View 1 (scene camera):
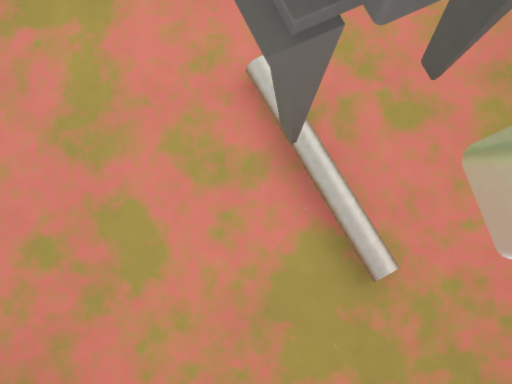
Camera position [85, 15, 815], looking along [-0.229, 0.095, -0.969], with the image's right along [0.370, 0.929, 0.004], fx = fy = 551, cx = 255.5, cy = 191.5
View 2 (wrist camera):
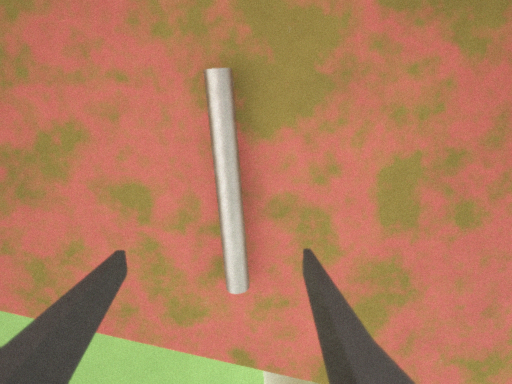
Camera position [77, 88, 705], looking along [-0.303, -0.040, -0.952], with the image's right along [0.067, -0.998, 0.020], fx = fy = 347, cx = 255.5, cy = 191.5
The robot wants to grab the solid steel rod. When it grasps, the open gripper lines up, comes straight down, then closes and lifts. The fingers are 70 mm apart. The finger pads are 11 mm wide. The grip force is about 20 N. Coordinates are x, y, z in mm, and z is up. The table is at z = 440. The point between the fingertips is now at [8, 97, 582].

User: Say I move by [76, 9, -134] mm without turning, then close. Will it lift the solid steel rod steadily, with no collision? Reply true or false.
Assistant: false
